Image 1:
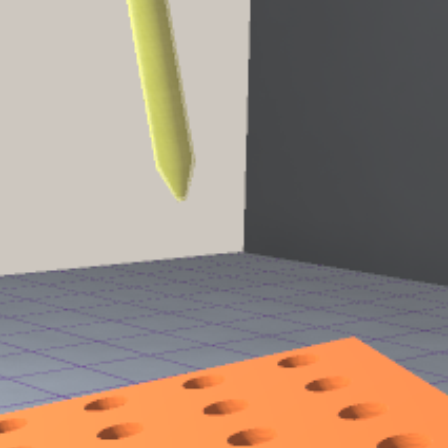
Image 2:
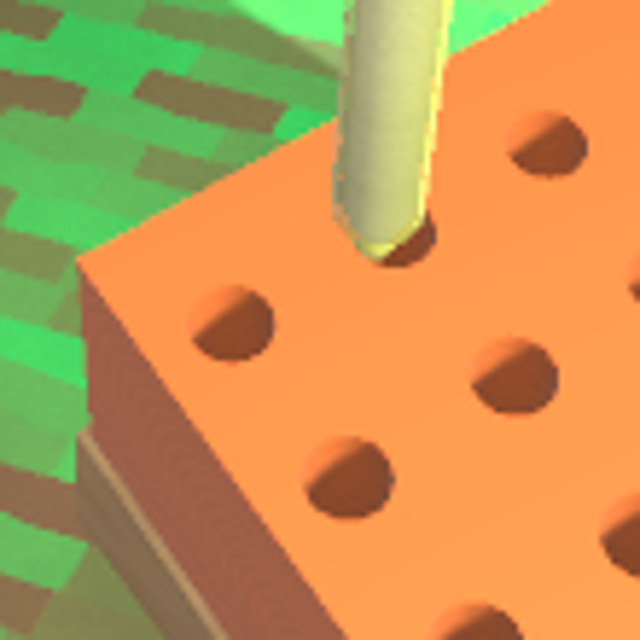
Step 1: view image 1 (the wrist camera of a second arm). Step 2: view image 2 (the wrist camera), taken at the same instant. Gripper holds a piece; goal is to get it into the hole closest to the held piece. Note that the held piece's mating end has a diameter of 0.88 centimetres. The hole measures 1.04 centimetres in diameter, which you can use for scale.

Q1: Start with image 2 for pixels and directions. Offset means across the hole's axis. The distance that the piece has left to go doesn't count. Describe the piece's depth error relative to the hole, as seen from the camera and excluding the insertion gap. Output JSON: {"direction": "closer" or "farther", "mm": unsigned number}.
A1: {"direction": "farther", "mm": 2.5}
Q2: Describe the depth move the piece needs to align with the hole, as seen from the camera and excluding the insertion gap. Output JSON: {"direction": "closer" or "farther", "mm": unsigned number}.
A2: {"direction": "closer", "mm": 2.5}
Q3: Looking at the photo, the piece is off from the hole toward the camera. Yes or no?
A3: No
